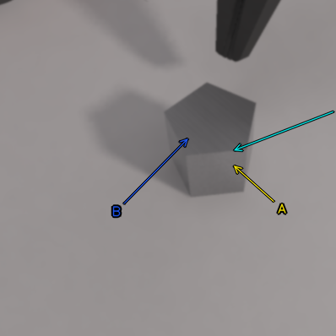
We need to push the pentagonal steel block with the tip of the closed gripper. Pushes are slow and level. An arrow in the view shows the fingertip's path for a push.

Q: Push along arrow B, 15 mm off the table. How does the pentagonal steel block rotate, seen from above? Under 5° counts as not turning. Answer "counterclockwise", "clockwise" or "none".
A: clockwise
